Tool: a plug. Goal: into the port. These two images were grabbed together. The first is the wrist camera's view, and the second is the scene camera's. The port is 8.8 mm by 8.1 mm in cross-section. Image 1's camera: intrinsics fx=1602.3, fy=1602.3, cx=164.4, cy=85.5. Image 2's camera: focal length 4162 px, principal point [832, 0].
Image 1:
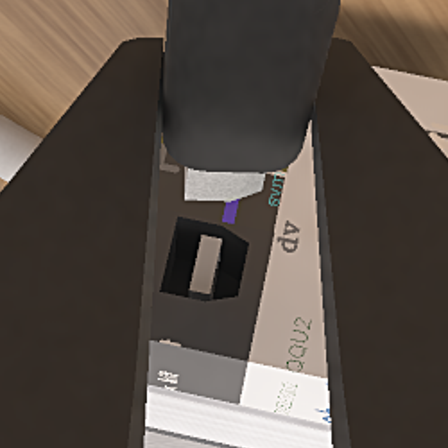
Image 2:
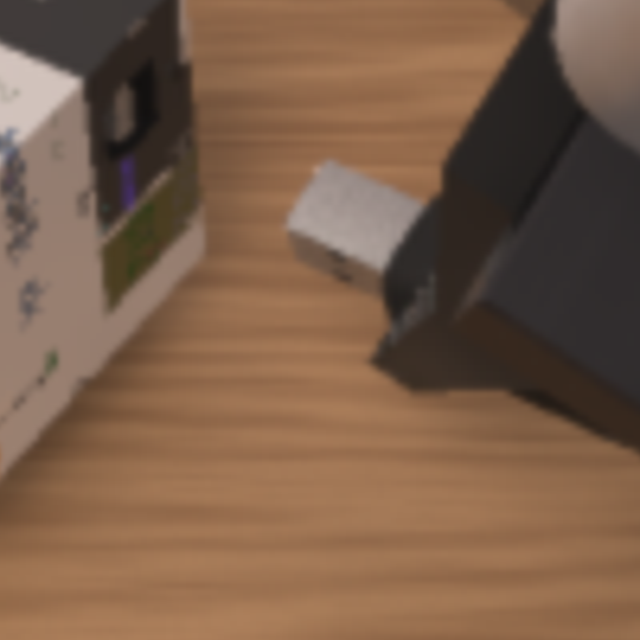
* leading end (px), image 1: [222, 163]
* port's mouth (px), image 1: [206, 261]
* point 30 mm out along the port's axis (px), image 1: [220, 135]
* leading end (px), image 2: [310, 212]
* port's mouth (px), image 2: [131, 114]
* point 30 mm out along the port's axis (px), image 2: [405, 234]
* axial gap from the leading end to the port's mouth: 19.9 mm
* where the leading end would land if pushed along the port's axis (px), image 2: [130, 133]
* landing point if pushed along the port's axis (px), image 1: [213, 243]
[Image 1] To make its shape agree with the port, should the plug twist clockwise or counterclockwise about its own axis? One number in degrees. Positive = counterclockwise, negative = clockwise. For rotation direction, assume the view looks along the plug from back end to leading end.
-11
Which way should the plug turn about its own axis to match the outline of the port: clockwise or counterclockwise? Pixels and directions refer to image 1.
clockwise
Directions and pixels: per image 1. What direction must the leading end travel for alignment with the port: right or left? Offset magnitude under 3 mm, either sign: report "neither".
neither
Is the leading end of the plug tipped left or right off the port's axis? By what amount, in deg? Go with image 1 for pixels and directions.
1 degree left
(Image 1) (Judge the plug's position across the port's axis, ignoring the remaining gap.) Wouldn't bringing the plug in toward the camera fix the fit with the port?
Yes
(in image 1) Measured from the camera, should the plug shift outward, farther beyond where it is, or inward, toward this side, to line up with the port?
Inward
